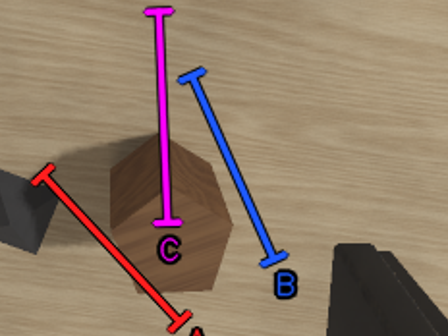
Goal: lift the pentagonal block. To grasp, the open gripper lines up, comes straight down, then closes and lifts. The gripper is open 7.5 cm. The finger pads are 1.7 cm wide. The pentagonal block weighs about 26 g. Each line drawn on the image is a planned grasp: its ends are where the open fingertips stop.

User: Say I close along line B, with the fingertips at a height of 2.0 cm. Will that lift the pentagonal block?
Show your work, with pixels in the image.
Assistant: Open fingertips: (191, 75) and (273, 259)
Way in: clear.
The fingers overlap it by 2.4 cm from their tips.
They only catch its edge, so the first finger pushes it aside.
Answer: No
